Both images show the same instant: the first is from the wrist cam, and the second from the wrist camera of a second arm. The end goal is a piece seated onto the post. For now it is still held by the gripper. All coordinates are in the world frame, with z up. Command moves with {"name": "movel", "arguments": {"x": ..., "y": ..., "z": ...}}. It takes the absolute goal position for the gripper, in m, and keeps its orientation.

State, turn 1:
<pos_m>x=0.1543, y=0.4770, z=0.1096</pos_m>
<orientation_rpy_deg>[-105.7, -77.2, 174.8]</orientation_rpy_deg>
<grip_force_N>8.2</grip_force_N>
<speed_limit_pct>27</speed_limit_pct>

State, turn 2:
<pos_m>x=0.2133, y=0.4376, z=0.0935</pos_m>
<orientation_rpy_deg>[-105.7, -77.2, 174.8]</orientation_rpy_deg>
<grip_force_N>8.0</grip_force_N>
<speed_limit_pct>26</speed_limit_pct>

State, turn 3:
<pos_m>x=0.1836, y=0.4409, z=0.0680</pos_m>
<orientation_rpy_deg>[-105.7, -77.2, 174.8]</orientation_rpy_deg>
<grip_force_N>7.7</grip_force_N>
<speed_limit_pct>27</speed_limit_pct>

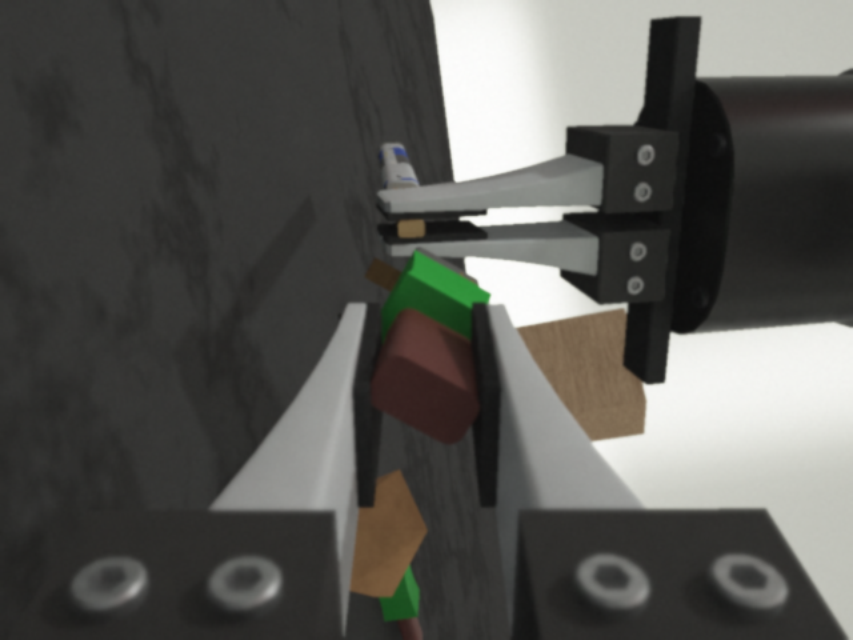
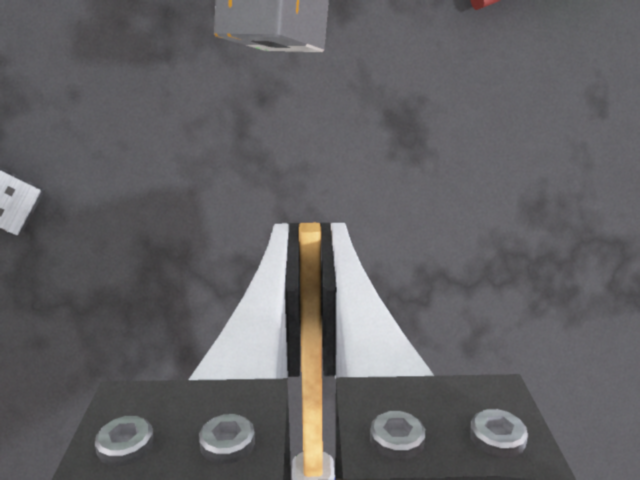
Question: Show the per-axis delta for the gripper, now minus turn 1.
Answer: x=0.0293, y=-0.0361, z=-0.0416
